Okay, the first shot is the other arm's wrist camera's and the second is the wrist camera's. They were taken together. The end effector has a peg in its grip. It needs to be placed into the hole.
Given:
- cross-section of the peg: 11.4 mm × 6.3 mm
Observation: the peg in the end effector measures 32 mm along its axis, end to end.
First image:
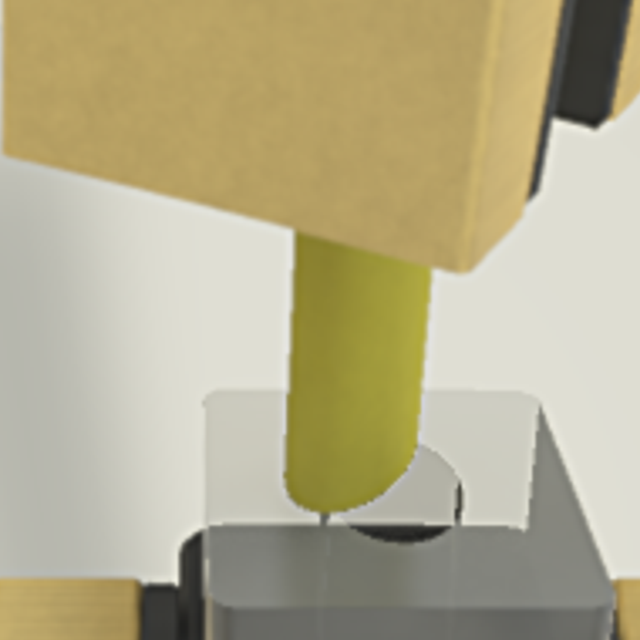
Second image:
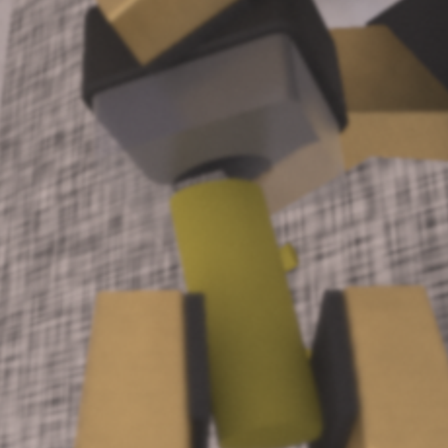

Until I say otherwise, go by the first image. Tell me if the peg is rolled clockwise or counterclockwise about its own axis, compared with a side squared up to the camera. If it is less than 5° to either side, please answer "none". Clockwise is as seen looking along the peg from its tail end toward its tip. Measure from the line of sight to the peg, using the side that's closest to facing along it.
clockwise

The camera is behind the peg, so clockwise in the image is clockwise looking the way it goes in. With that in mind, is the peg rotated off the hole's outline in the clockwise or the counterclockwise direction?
It's rotated off in the clockwise direction.

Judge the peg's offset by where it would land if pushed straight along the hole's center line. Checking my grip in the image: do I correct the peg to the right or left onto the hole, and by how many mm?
Right, 2 mm

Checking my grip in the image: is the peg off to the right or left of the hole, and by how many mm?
Left, 2 mm

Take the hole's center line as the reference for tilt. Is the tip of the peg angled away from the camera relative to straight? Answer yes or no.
yes

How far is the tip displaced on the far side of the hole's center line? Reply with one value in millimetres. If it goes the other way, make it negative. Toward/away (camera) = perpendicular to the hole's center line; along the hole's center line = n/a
2

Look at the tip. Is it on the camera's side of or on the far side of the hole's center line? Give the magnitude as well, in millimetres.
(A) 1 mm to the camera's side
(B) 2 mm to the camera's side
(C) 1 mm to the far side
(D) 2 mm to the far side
D

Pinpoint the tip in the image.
(352,455)

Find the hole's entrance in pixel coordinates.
(392,485)

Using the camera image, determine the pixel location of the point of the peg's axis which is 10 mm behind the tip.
(362,295)

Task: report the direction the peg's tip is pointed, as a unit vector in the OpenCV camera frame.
[0.00, 0.78, 0.63]

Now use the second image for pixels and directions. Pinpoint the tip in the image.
(216,197)

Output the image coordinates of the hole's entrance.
(223,177)

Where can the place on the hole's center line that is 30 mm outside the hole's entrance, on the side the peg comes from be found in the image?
(238,415)

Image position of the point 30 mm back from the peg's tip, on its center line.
(269,422)

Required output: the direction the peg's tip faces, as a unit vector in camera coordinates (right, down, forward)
[-0.15, -0.82, 0.55]

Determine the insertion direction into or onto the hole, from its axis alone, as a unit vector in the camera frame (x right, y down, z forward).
[-0.02, -0.86, 0.50]

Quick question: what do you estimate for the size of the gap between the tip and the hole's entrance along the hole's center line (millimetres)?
1 mm

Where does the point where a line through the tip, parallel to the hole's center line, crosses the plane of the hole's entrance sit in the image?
(216,190)

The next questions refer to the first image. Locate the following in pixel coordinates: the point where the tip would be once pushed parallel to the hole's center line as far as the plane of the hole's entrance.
(351,470)
